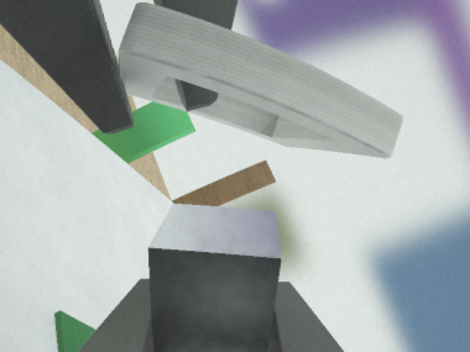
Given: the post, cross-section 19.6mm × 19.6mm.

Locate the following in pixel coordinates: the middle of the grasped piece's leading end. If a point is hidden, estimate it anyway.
x=231, y=112
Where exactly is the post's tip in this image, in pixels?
x=219, y=226
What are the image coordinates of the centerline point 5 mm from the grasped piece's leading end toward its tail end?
x=242, y=81
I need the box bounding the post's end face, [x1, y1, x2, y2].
[147, 203, 281, 258]
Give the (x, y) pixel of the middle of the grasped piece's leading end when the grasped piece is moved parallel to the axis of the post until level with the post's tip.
x=224, y=236
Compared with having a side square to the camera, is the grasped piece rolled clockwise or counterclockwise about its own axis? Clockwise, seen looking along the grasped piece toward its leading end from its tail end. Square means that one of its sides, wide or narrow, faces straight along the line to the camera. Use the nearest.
counterclockwise
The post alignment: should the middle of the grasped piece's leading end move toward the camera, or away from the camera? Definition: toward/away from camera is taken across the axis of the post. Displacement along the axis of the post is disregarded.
away
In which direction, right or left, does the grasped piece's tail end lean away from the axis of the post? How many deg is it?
right, 15 degrees
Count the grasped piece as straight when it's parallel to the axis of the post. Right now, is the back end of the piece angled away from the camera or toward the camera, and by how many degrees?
Away from the camera, 15 degrees
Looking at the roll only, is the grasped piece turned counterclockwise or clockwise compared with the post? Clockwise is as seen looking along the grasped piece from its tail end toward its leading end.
counterclockwise
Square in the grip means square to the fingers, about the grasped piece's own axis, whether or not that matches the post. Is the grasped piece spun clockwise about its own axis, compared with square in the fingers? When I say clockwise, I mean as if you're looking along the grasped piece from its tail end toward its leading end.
no
